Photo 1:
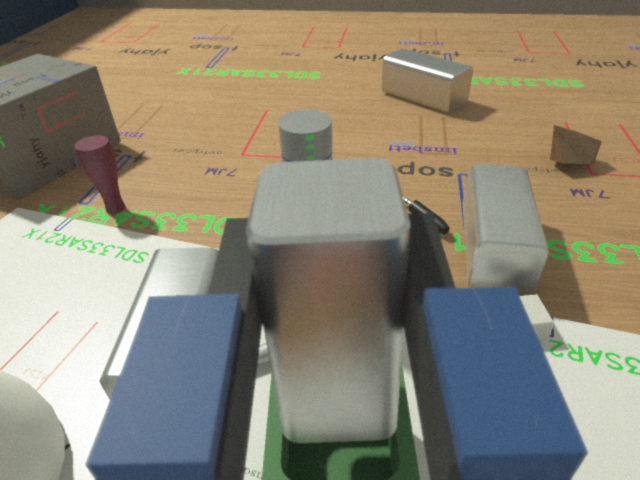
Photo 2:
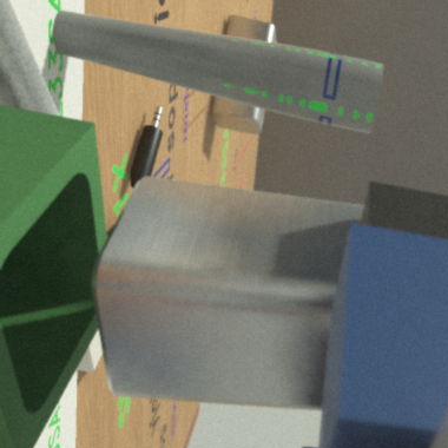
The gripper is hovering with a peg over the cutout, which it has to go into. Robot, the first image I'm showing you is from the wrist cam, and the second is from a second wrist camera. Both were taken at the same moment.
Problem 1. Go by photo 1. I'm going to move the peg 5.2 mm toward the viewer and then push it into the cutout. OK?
Not yet. Swing the peg's tail end 3° toward the viewer, pivoting on its tip. Then make that move, and push it straight in.
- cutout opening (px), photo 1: (338, 424)
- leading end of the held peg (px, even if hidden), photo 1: (338, 393)
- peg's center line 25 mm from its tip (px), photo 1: (335, 344)
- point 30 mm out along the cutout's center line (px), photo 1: (338, 374)
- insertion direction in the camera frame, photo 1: [0.02, 0.77, 0.64]
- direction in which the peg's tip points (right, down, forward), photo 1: [0.05, 0.80, 0.59]
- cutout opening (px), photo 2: (59, 290)
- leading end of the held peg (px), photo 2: (126, 283)
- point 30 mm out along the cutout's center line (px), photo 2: (207, 312)
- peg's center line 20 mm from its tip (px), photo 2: (221, 293)
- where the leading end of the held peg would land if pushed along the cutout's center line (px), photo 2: (70, 275)
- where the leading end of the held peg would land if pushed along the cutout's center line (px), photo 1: (338, 411)
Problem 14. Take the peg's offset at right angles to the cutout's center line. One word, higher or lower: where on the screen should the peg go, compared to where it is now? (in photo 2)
lower
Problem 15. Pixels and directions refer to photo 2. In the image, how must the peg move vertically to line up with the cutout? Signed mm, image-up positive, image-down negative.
-3.5 mm
